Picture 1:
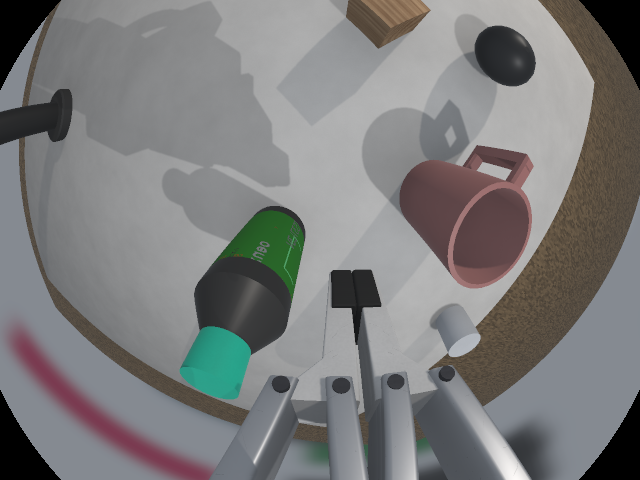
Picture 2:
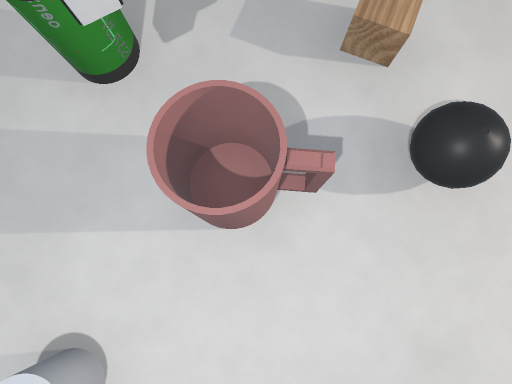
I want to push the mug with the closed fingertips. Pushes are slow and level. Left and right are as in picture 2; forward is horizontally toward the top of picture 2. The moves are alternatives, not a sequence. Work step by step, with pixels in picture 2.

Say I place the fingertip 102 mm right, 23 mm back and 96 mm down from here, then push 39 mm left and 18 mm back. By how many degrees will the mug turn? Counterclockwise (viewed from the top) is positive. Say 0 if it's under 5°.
Center of mass: (236, 171)
Path: (284, 119) to (233, 142)
Looking along the push, its line passes 28 mm right of the center of mass.
Pushing on the right turns it counterclockwise.
Answer: 13

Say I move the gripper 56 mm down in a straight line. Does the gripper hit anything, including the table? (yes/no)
Path of the gripper's tip: (94, 1) to (135, 63)
Height above the table: 112 mm to 55 mm
Nothing is in the way.
Answer: no
